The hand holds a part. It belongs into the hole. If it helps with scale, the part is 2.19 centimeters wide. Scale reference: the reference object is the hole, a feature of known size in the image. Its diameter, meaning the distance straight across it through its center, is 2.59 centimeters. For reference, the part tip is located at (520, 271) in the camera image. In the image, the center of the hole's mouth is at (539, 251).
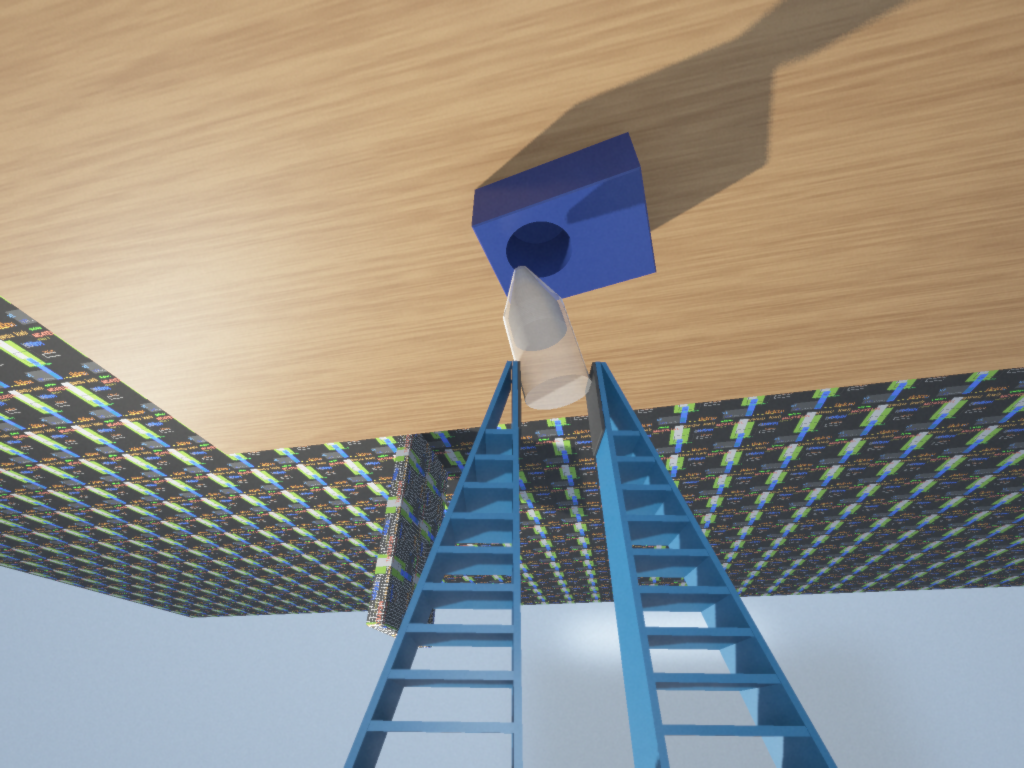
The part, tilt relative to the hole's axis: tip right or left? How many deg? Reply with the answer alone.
left, 11.8°
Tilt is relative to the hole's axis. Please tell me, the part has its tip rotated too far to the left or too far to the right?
Too far to the left.
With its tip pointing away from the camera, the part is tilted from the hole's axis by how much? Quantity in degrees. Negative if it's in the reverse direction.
-9.6
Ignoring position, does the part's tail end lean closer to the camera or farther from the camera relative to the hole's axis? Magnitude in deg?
farther, 9.6°
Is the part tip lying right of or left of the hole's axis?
left
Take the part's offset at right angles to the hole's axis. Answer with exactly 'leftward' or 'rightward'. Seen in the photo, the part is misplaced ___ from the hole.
leftward
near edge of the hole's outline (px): (538, 221)
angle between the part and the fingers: 15.3°
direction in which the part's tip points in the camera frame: [-0.21, -0.86, 0.48]
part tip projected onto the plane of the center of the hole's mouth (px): (520, 251)
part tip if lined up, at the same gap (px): (540, 271)
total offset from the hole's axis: 7.3 mm
